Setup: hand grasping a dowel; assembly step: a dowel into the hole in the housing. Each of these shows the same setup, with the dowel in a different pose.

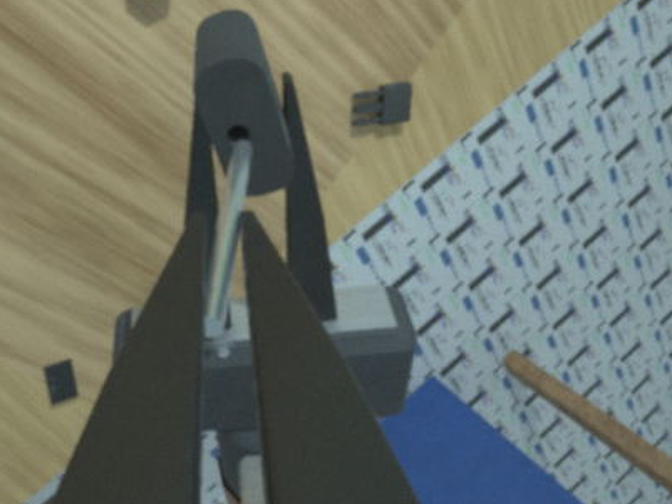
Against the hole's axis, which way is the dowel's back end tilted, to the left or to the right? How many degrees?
left, 8°
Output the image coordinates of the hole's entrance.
(238, 135)
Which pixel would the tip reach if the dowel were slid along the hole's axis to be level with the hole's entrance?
(242, 143)
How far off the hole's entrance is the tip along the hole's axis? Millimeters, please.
3 mm

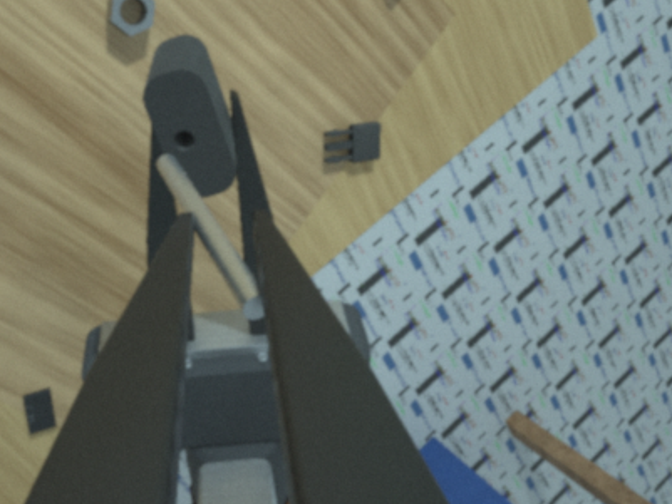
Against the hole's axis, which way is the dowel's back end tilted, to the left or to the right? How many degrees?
right, 18°
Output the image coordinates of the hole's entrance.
(184, 140)
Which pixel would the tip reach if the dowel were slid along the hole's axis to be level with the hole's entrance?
(171, 130)
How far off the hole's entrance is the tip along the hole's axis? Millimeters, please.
24 mm

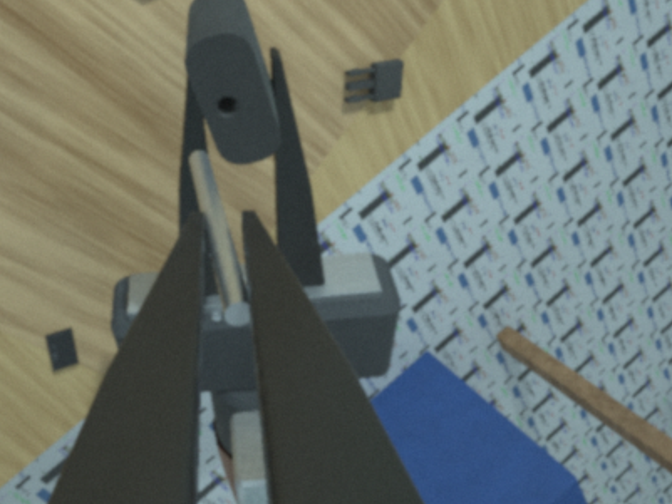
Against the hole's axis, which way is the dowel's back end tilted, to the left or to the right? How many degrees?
right, 7°
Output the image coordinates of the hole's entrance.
(227, 106)
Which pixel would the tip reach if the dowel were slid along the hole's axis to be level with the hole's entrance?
(199, 127)
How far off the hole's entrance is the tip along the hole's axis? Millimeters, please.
18 mm

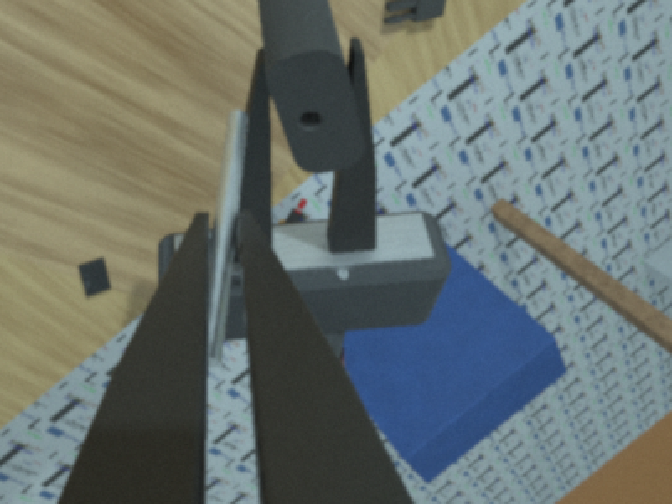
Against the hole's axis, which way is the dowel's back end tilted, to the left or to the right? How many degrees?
left, 8°
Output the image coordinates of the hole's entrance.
(310, 120)
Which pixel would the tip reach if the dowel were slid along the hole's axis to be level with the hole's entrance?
(237, 115)
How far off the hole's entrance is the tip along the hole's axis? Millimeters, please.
1 mm

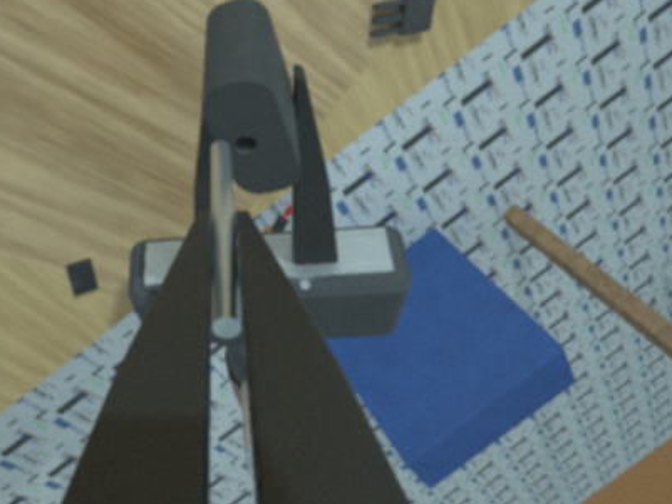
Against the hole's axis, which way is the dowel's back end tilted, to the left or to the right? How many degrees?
right, 2°
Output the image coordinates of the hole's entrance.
(246, 145)
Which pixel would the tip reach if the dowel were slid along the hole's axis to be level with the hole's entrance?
(221, 140)
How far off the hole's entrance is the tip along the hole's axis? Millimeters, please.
4 mm

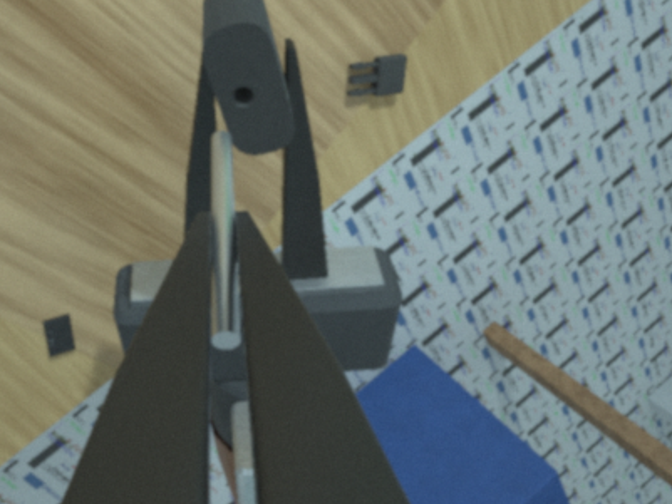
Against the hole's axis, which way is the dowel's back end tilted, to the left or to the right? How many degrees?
0°
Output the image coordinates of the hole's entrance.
(243, 96)
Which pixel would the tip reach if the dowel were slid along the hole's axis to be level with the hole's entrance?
(220, 106)
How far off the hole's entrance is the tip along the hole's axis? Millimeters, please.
19 mm

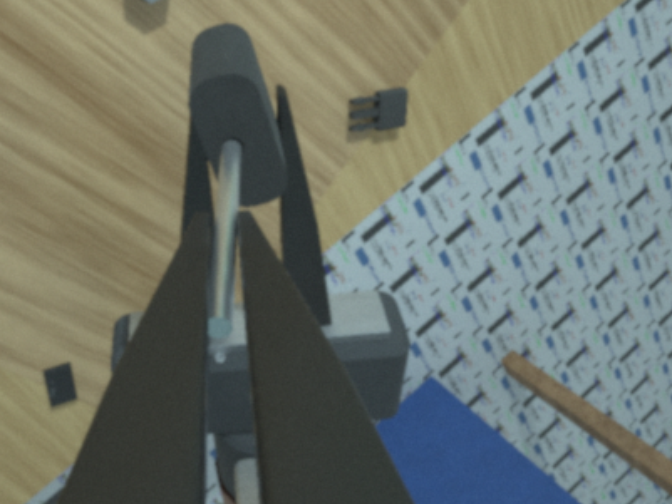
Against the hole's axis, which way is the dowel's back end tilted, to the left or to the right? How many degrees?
left, 4°
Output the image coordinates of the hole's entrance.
(232, 148)
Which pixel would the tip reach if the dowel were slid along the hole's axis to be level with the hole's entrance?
(231, 140)
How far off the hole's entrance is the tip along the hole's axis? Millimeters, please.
5 mm

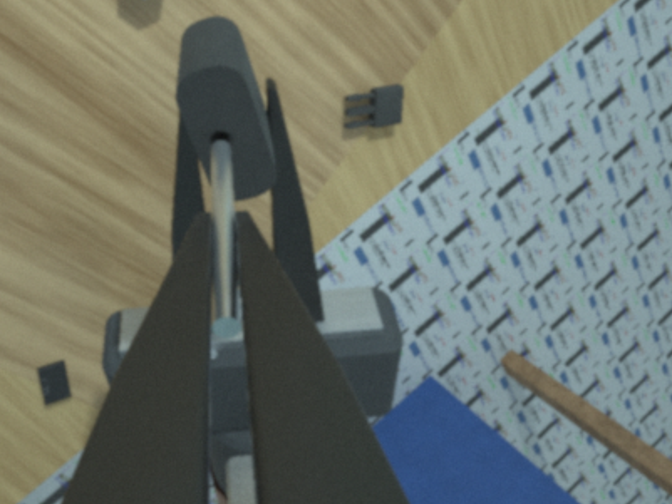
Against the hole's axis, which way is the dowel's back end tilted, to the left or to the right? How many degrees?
0°
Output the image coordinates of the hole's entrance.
(220, 141)
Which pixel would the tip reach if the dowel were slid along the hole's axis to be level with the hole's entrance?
(220, 141)
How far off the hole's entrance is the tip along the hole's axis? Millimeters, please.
4 mm
